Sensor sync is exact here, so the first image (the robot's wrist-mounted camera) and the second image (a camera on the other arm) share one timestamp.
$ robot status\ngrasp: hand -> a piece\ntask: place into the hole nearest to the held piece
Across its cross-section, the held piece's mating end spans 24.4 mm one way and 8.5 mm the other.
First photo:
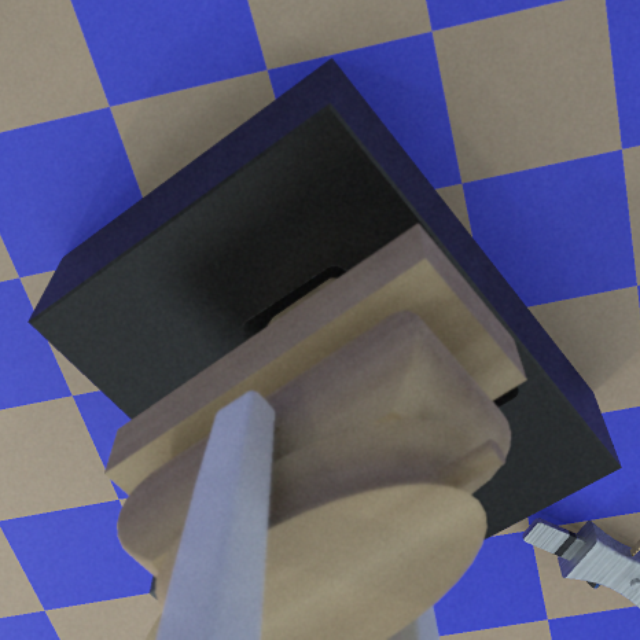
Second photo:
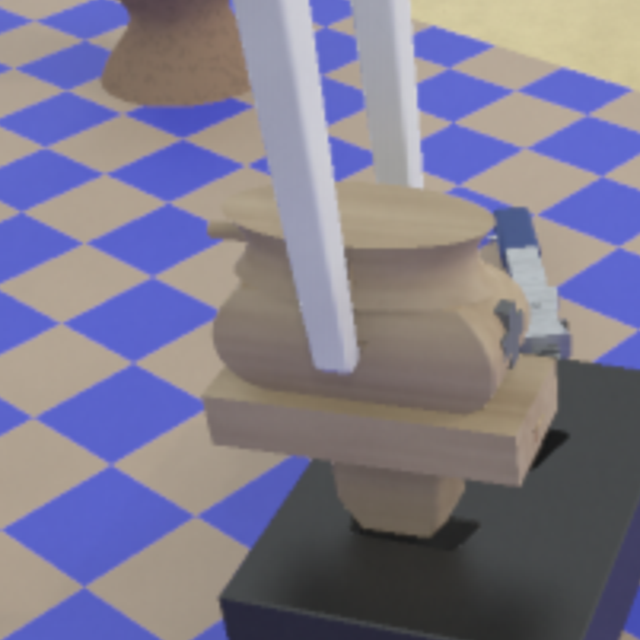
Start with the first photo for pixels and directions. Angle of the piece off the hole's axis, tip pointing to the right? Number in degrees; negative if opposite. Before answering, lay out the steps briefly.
Tip at (312, 309)
50 mm back along its center line: (307, 516)
If it were straight, that would be at (300, 521)
The difference has a component of 7.3 px to the right
At about 8.08 px/mm, that's 7.3 / 8.08 = 0.9 mm
Its tail end leans asin(0.9 / 50) = 1° that way, so its tip points to the left
Final answer: -1
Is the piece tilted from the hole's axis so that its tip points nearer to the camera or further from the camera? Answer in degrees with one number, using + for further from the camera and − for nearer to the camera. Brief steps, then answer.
Tip at (312, 309)
50 mm back along its center line: (307, 516)
If it were straight, that would be at (300, 521)
The difference has a component of 5.0 px nearer to the camera
At about 6.08 px/mm, that's 5.0 / 6.08 = 0.8 mm
Its tail end leans asin(0.8 / 50) = 1° that way, so its tip points further from the camera
Final answer: 1
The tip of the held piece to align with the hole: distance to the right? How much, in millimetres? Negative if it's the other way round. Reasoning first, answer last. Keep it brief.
Tip at (312, 309), hole at (303, 314)
Gap along the axis ≈ 0.4 mm
Pushed straight in, it lands at (312, 308)
Its miss has a component of 8.9 px to the right
Scale that way ≈ 5.88 px/mm
Offset = 8.9 / 5.88 = 1.5 mm
Final answer: -1.5
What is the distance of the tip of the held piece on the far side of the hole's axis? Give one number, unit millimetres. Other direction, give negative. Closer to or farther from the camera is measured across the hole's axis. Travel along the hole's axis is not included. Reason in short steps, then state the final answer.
The first photo: tip at (312, 309), hole at (303, 314)
The second photo: tip at (400, 522), hole at (410, 526)
Let g be the gap along the axis, d the offset away from the first photo's camera, and s the offset to the right in the first photo
s ≈ 1.5 mm
In the first photo it looks -0.9 mm out along the axis: 0.53 g + 0.85 d - 0.01 s = -0.9
In the second photo it looks 0.8 mm out along the axis: 0.78 g + 0.26 d + 0.57 s = 0.8
Solving: g = 0.3 mm, d = -1.3 mm
Final answer: -1.3
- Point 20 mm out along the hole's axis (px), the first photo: (298, 383)
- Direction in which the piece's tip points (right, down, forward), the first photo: [0.00, -0.45, 0.89]
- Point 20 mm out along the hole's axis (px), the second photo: (400, 439)
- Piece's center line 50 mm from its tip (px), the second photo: (366, 286)
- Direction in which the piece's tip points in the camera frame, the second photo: [0.05, 0.75, 0.66]
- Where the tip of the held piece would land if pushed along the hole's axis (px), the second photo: (400, 524)
